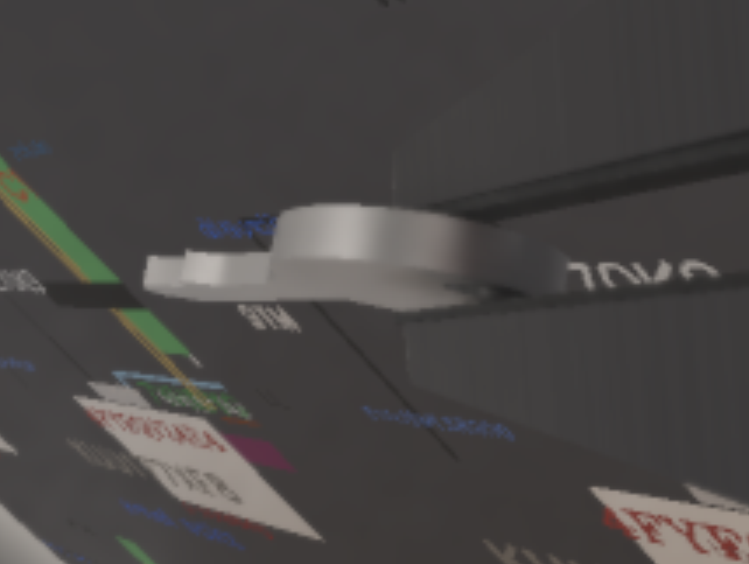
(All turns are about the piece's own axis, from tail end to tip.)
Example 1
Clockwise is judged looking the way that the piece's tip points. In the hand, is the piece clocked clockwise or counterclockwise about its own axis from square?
Clockwise
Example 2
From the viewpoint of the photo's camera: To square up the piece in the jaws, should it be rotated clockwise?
No
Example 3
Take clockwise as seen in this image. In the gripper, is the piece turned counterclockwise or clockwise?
Clockwise
